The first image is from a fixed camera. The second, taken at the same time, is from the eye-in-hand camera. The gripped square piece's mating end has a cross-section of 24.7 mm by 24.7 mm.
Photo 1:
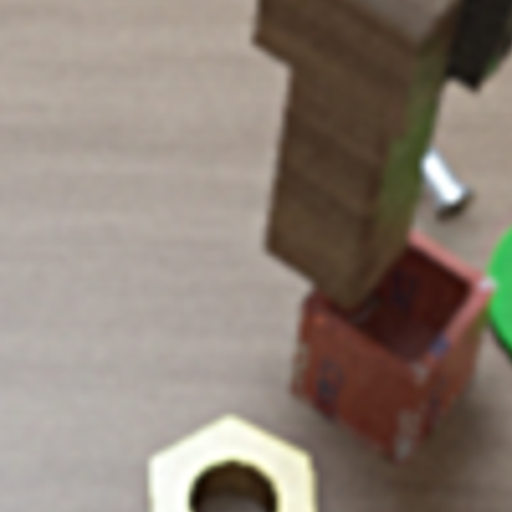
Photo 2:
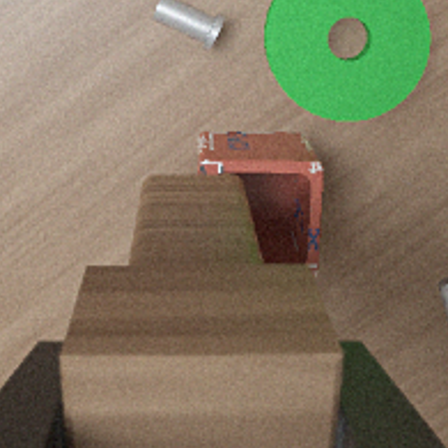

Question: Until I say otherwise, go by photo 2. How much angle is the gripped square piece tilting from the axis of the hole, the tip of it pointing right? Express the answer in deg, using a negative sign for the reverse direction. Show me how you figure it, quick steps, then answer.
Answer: Tip at (192, 221)
50 mm back along its center line: (195, 303)
If it were straight, that would be at (190, 303)
The difference has a component of 5.0 px right
At about 5.24 px/mm, that's 5.0 / 5.24 = 1.0 mm
Its tail end leans asin(1.0 / 50) = 1° that way, so its tip points left
So: -1
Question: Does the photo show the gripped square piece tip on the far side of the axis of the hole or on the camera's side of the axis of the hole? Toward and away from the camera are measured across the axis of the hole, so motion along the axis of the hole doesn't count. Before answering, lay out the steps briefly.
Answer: Photo 2: tip at (192, 221), hole at (259, 221)
Photo 1: tip at (336, 241), hole at (398, 294)
Let g be the gap along the axis, d the offset away from photo 2's camera, and s the offset to the right in photo 2
s ≈ -16.7 mm
In photo 2 it looks -3.5 mm out along the axis: 0.31 g + 0.94 d + 0.12 s = -3.5
In photo 1 it looks 8.2 mm out along the axis: 0.53 g - 0.8 d - 0.27 s = 8.2
Solving: g = 3.0 mm, d = -2.6 mm
So: camera's side
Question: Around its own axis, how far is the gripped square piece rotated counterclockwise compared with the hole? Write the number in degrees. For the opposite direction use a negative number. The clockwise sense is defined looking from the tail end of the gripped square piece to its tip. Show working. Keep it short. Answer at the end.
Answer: Across its tip, its midline runs from (145, 222) to (240, 221)
Matched to the hole, that would run from (145, 222) to (240, 221)
So it's rolled about 0°
So: 0
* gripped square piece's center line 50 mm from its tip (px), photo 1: (362, 107)
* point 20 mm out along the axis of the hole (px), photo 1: (408, 243)
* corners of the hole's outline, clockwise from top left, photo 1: (383, 222), (481, 286), (414, 369), (315, 302)
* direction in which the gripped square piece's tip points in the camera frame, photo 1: [-0.08, 0.67, 0.74]
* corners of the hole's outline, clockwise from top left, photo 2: (209, 172), (311, 173), (307, 268), (209, 268)
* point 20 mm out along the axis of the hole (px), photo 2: (265, 248)
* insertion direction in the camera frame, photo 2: [0.00, -0.38, 0.93]
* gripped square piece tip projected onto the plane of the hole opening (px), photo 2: (192, 218)
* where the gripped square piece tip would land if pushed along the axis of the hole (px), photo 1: (335, 248)
